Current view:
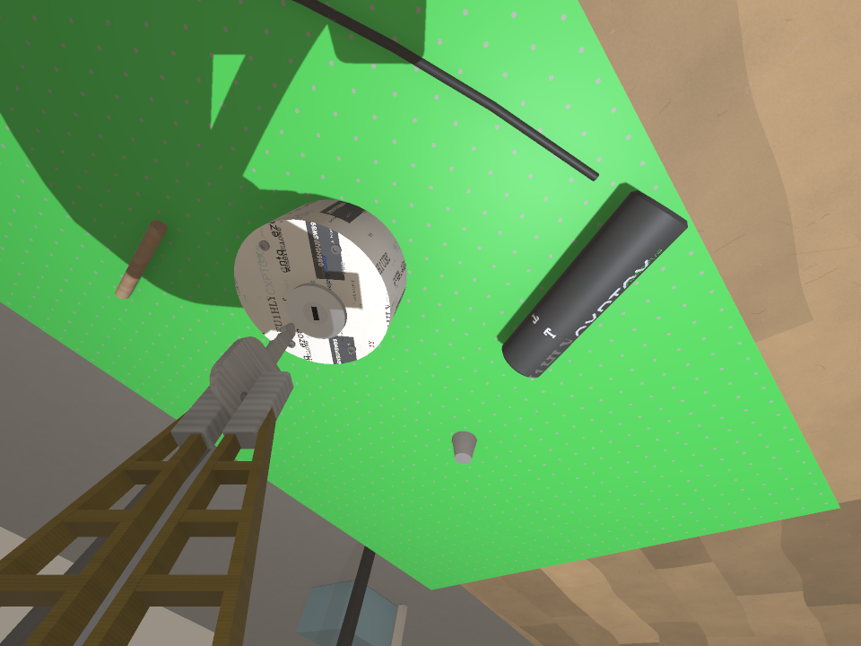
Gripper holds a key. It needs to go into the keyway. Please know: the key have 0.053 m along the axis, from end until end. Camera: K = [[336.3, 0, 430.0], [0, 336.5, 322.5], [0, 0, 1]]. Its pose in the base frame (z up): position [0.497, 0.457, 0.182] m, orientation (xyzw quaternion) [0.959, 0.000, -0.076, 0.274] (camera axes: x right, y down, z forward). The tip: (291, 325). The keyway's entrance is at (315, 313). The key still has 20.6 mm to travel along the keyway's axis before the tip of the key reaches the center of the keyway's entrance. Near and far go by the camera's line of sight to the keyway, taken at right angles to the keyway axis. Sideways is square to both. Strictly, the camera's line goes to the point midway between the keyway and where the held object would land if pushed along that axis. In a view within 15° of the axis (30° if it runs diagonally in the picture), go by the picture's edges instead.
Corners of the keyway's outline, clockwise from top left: (311, 306), (316, 306), (319, 320), (314, 320)
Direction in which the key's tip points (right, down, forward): [0.00, -0.51, 0.86]
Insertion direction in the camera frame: [0.15, -0.53, 0.84]
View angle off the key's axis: 37.4°
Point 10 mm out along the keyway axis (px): (306, 323)
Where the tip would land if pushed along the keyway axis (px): (311, 303)
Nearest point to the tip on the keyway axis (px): (295, 336)
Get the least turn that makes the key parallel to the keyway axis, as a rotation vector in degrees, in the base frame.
[1, -8, 0]
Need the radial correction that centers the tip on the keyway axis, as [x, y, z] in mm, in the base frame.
[0.5, -6.0, 0.0]
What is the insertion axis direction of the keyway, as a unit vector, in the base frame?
[0.00, 0.00, -1.00]
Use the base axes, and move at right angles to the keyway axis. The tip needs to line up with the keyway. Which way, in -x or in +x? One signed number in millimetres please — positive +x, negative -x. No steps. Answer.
0
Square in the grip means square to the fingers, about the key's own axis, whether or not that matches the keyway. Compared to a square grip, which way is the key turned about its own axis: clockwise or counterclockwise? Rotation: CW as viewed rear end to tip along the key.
Counterclockwise
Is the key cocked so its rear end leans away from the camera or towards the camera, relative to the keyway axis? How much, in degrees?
Towards, 7.0°
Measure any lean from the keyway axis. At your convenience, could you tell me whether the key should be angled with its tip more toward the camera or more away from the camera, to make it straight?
Toward
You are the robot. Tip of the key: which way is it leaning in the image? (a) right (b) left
b
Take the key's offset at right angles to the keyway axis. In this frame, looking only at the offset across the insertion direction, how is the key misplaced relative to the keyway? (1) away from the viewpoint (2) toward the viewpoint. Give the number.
2
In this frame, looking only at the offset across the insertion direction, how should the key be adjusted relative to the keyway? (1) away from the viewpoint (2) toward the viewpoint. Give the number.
1
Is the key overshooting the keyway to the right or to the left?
left
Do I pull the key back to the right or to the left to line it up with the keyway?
right
